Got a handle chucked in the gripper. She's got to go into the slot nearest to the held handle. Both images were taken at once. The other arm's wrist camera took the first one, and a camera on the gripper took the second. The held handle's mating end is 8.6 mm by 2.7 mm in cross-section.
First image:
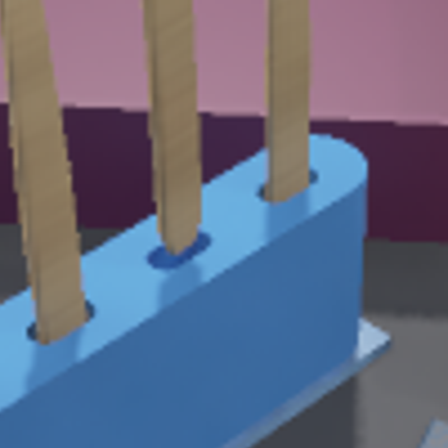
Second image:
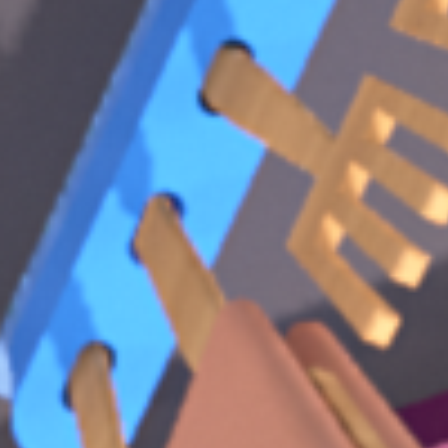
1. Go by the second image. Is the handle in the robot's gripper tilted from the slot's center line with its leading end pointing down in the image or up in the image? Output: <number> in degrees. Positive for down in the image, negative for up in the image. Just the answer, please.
0
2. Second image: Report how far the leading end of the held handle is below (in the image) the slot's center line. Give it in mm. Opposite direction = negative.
-2.1
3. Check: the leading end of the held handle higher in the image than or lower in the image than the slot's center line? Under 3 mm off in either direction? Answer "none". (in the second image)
none
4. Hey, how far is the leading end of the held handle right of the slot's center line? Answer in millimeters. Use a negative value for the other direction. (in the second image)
-1.4
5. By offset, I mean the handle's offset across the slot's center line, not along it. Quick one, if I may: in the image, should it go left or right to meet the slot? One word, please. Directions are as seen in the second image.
right
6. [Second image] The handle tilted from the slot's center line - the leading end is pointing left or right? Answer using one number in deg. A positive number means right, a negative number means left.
0
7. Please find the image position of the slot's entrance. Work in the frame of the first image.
[179, 249]
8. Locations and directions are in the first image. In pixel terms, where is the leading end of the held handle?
[181, 246]
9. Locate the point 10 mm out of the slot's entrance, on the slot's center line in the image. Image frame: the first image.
[176, 195]
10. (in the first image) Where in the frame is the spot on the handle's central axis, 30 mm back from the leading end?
[171, 70]
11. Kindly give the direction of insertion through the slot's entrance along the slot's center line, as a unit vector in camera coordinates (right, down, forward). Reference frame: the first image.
[-0.01, 0.64, 0.76]
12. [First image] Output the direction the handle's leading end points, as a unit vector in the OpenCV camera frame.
[-0.01, 0.64, 0.76]
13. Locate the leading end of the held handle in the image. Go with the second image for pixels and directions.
[148, 218]
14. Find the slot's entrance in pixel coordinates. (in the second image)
[156, 229]
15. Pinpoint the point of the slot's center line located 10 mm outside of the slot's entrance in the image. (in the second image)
[163, 242]
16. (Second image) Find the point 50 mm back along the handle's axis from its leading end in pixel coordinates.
[187, 295]
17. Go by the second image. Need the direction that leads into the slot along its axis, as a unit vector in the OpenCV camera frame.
[0.01, -0.16, 0.99]
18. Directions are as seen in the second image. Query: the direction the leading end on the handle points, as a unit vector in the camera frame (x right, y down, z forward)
[0.01, -0.16, 0.99]
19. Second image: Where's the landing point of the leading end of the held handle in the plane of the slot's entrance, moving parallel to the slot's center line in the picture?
[146, 214]
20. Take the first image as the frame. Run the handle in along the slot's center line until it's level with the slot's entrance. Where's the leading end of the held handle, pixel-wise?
[182, 260]
